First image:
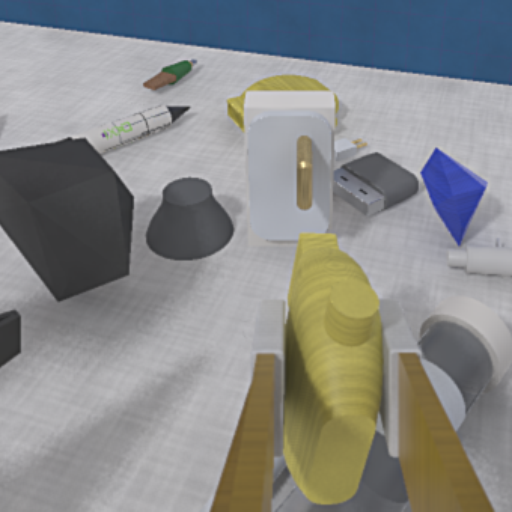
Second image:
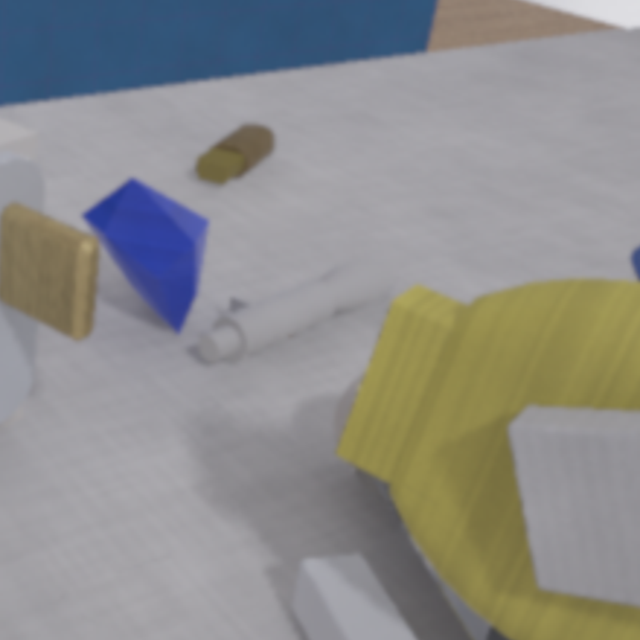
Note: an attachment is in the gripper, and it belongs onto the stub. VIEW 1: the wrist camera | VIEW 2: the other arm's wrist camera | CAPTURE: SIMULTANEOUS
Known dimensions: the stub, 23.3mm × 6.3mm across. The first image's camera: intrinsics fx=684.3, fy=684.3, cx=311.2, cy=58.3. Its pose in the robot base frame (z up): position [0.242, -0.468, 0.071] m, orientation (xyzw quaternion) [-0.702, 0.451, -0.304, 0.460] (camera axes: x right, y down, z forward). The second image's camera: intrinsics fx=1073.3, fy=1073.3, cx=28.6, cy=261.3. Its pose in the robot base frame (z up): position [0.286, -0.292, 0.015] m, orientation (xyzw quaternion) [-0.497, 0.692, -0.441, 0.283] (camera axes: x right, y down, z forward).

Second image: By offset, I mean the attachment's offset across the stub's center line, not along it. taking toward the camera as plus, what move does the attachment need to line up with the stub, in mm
-4.2 mm
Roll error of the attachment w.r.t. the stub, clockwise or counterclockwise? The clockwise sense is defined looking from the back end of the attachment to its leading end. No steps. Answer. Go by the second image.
Clockwise
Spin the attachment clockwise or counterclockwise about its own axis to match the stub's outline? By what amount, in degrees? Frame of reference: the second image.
Counterclockwise, 8°
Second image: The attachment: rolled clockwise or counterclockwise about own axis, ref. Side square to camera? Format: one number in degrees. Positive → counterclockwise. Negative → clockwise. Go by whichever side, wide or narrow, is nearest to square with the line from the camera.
24
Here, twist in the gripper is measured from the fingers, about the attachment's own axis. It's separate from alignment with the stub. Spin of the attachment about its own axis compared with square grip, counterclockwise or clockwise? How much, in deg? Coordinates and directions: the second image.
Clockwise, 8°
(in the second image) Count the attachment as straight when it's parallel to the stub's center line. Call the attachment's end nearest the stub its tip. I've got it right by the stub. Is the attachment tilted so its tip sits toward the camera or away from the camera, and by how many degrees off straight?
Tip toward the camera, 7°
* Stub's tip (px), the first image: (304, 188)
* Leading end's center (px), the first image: (311, 266)
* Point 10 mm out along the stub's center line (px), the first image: (305, 203)
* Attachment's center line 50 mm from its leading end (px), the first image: (332, 411)
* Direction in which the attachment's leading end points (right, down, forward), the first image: [-0.11, -0.47, 0.88]
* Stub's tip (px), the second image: (91, 292)
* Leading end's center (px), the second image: (375, 369)
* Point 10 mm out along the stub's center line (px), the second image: (131, 311)
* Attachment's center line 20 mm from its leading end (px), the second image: (499, 428)
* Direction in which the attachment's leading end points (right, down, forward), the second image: [-0.77, -0.39, 0.51]
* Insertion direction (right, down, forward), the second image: [-0.71, -0.35, 0.61]
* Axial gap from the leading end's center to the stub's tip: 58.3 mm
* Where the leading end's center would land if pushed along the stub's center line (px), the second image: (99, 246)
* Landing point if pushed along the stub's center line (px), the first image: (308, 168)
